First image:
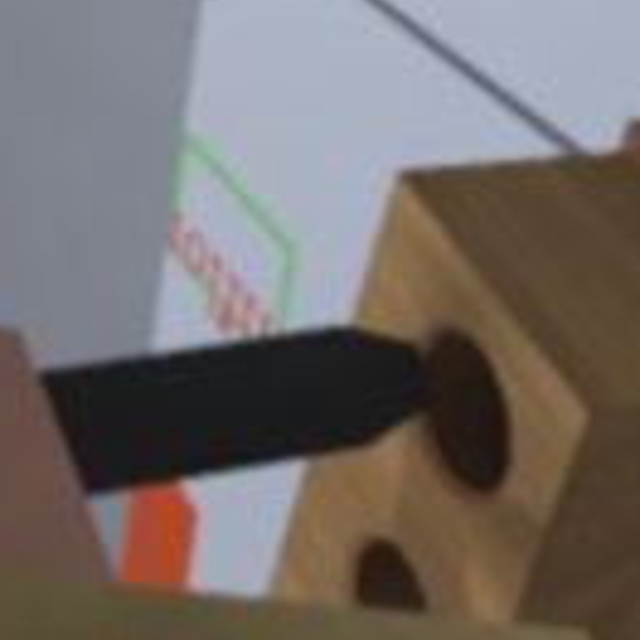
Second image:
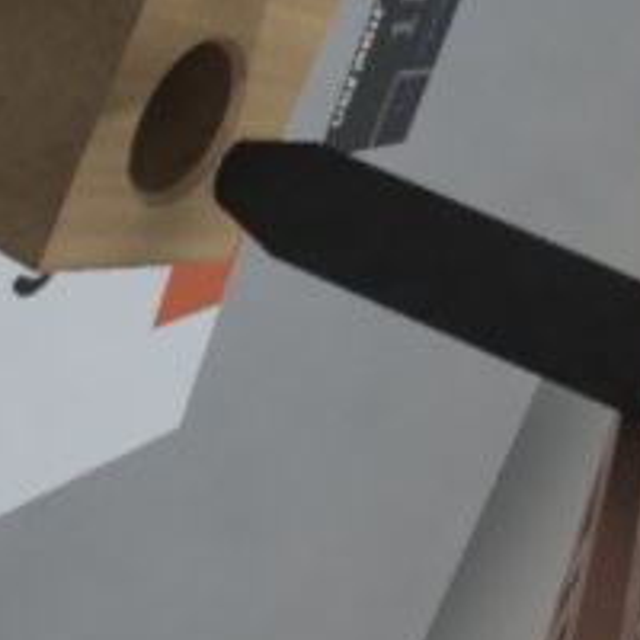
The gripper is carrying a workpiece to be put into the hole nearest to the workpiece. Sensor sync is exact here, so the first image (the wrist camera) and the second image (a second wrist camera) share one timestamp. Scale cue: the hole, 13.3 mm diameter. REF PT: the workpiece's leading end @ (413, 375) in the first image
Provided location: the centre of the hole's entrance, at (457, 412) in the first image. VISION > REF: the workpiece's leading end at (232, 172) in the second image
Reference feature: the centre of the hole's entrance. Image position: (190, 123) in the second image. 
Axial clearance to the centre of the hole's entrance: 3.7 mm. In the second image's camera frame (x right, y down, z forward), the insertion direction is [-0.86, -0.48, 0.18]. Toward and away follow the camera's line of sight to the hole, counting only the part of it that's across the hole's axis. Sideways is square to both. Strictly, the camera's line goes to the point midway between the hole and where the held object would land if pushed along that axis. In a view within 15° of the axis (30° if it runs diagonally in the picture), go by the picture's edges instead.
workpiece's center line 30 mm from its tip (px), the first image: (95, 428)
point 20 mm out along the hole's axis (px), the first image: (258, 440)
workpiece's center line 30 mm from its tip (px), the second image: (564, 317)
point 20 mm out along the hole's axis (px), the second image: (400, 238)
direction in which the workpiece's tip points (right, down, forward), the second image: [-0.90, -0.40, 0.16]
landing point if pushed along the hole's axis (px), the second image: (195, 151)
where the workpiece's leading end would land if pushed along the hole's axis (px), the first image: (449, 370)
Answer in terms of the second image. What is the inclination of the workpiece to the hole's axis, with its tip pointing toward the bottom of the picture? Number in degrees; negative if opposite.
+5
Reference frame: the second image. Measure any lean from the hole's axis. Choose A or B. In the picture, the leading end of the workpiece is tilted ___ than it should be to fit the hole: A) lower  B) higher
A
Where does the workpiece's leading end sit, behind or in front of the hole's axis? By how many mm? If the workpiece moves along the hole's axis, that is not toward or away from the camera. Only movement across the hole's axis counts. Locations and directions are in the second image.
behind, 2.9 mm
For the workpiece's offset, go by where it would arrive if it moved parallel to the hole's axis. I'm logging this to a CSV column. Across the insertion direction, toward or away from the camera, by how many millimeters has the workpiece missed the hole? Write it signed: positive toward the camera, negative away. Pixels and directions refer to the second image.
-2.9
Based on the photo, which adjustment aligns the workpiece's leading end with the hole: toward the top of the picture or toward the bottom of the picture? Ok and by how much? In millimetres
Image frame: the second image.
up, 1.8 mm
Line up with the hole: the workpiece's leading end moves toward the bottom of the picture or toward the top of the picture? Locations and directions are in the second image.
up
